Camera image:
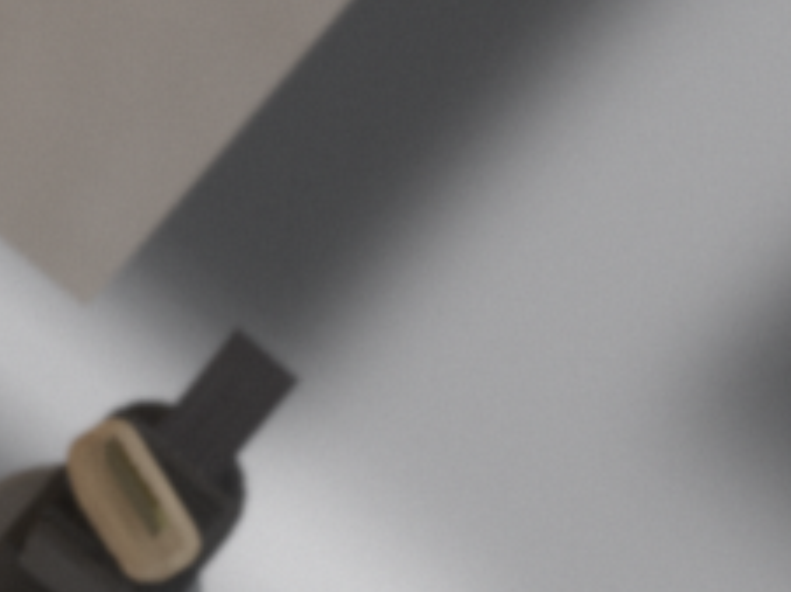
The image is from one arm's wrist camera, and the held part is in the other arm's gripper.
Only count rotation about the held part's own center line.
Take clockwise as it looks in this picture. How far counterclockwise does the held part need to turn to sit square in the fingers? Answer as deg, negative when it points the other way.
+19

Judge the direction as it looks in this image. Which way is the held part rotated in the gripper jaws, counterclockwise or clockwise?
Clockwise
